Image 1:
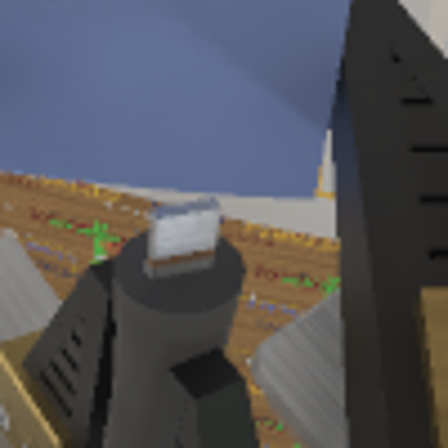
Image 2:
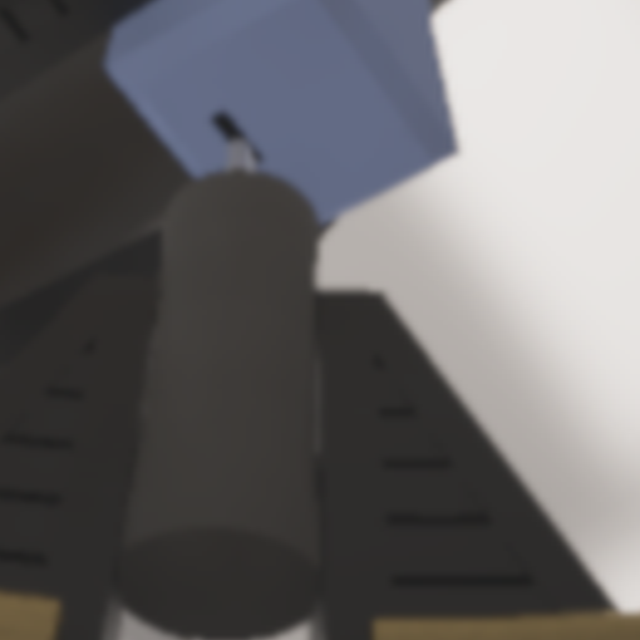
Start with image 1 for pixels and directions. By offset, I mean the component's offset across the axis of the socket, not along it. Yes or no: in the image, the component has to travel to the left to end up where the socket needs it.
Yes
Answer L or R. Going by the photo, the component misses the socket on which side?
R
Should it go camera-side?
Yes.
